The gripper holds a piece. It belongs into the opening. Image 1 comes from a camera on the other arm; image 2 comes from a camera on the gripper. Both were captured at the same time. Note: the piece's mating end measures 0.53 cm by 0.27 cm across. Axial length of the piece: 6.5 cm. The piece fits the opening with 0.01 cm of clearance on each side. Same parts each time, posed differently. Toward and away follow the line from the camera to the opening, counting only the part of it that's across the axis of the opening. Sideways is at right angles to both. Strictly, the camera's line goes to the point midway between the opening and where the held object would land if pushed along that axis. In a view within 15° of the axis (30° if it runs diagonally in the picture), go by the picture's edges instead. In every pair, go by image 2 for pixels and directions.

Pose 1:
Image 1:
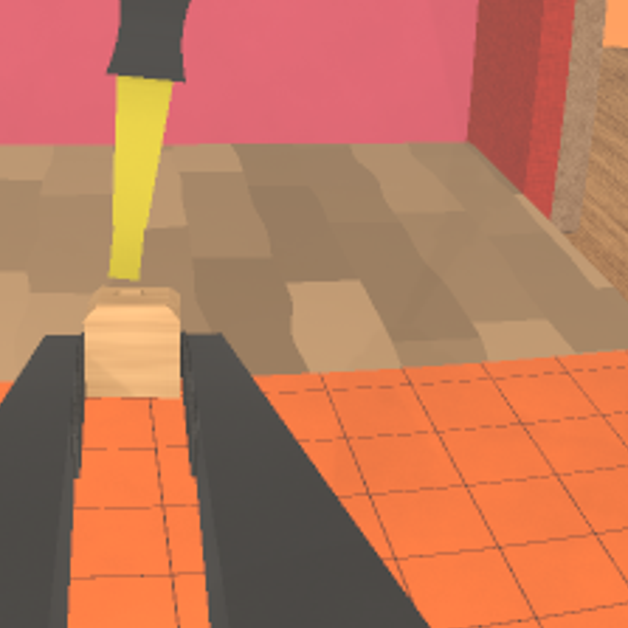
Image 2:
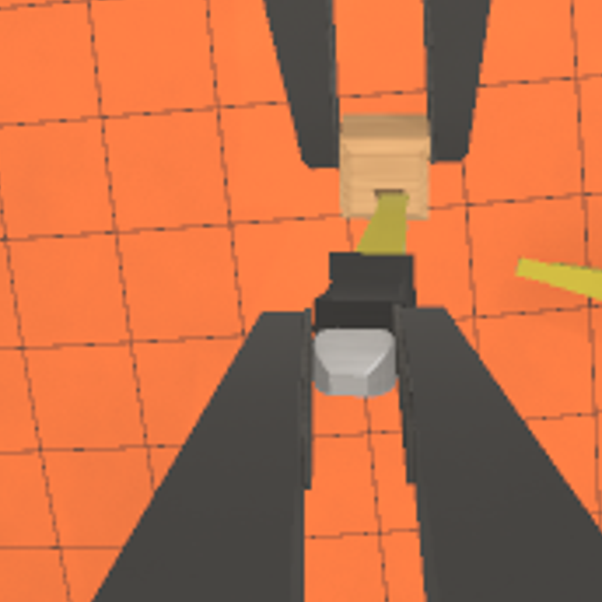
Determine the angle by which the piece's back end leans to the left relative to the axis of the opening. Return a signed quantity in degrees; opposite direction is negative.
+6
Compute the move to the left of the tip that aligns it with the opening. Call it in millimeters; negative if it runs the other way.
+1
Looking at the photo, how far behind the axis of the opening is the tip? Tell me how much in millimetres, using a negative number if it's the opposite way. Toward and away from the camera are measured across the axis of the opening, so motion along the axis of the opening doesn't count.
0
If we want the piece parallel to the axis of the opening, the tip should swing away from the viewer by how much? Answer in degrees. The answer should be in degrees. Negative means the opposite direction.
0
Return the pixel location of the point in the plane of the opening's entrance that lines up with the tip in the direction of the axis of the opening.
[394, 194]

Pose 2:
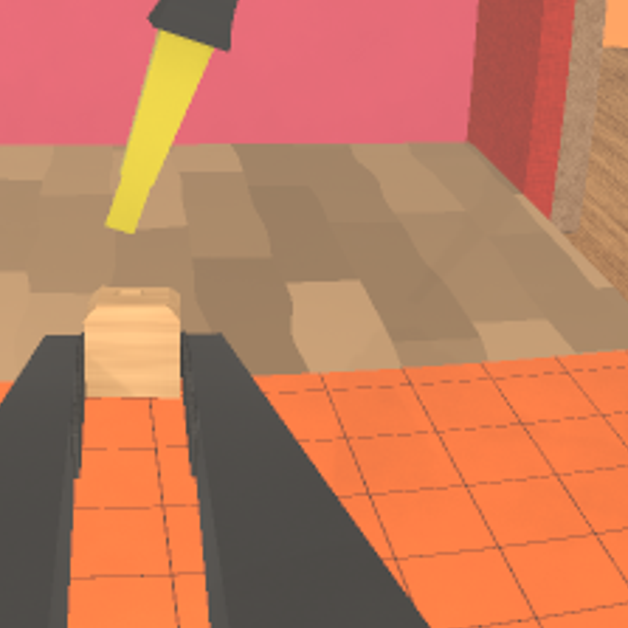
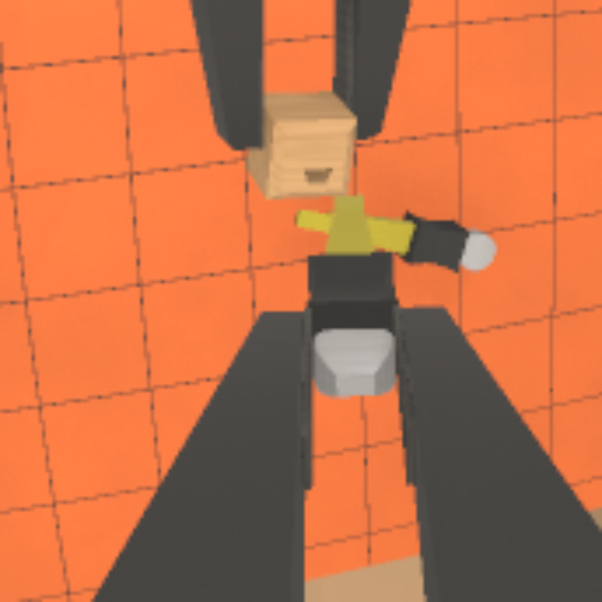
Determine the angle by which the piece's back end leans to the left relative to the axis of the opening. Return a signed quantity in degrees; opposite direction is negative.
+13
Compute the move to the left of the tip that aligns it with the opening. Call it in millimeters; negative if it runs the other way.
+2
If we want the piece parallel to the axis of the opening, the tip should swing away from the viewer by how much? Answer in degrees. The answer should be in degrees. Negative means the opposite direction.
-15
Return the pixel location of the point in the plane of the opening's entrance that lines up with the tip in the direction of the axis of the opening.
[327, 174]

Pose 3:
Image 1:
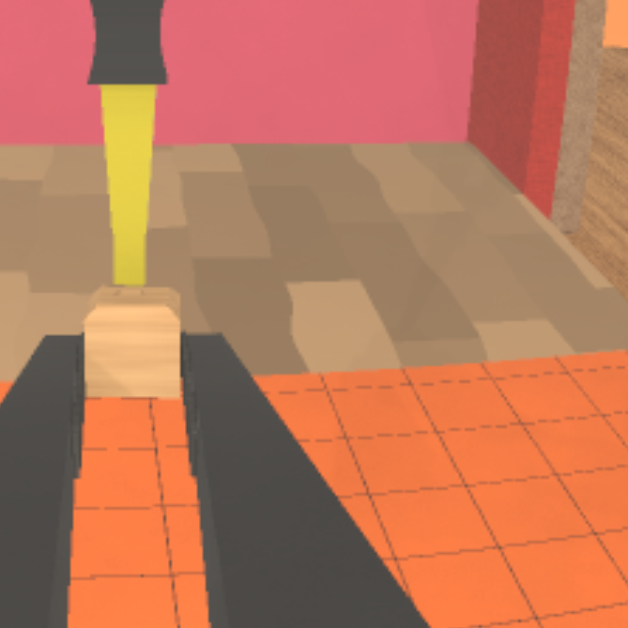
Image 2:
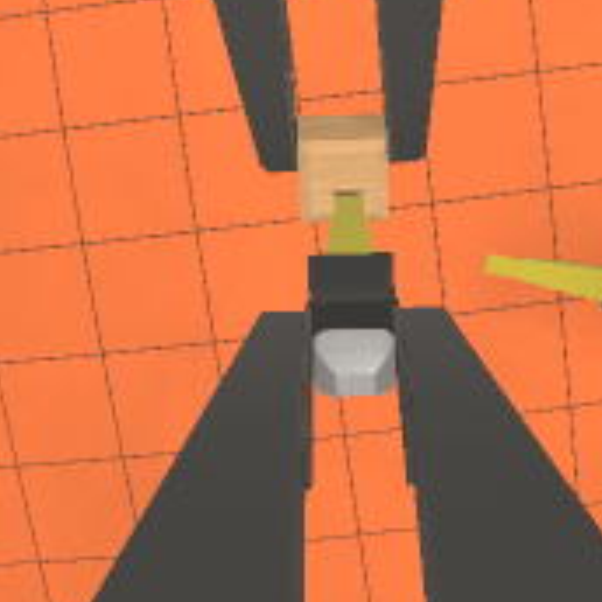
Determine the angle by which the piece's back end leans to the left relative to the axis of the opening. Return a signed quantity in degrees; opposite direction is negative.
0
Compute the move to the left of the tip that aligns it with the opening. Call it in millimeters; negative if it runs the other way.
0
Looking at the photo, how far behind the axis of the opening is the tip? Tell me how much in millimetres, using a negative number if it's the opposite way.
0
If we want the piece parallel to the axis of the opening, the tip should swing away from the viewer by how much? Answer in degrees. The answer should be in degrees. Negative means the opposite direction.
0
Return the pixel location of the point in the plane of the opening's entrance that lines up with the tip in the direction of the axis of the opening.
[348, 198]

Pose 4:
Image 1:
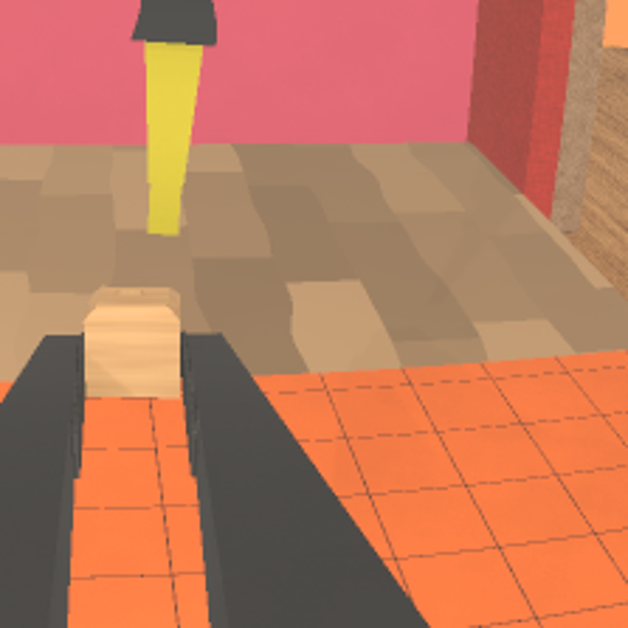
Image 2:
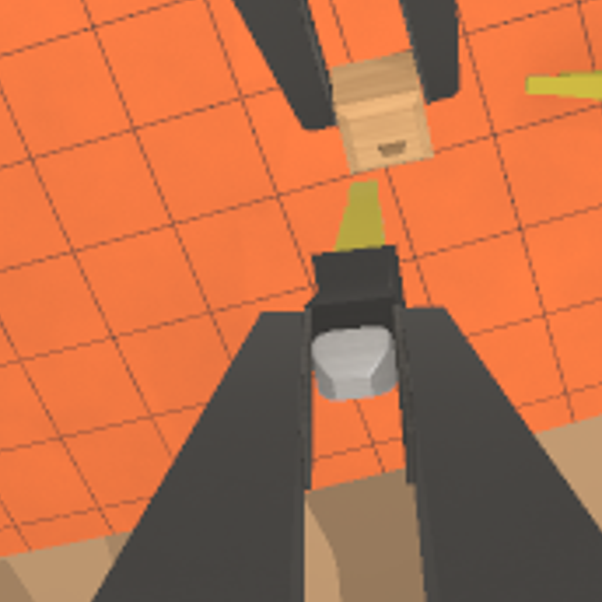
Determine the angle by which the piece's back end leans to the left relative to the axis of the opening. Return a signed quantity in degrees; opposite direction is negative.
+4
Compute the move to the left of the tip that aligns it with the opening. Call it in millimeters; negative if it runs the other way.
-6
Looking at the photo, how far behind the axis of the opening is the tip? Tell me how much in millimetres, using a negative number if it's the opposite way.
-1
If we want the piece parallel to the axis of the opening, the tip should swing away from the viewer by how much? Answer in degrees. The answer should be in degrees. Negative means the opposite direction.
-13
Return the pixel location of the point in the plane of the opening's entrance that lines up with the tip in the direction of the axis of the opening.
[360, 151]
